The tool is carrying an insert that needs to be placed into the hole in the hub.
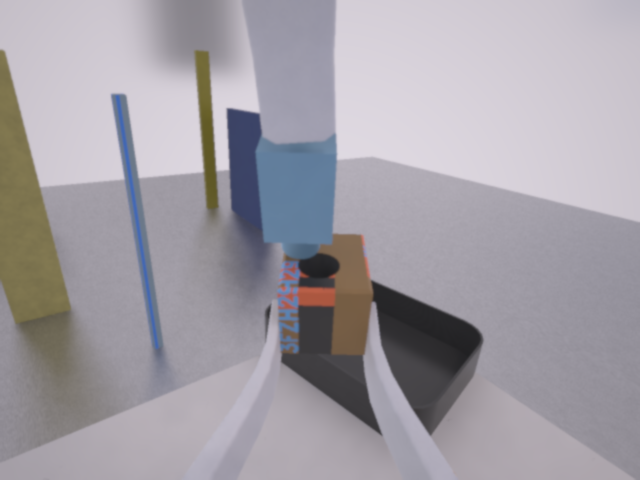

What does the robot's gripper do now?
Tilt the insert's back end 6 degrees away from the camera, pivoting on its tip. Shift the insert 6 mm right and 8 mm toward the camera. Then guide it straight in.
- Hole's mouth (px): (319, 265)
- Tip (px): (300, 247)
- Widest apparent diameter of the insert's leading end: 36 px
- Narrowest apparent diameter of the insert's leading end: 23 px
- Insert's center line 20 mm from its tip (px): (300, 194)
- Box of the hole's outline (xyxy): [297, 253, 340, 278]
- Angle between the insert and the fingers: 7 degrees
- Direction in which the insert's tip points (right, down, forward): [-0.02, 0.78, 0.62]
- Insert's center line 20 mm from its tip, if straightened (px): (300, 191)
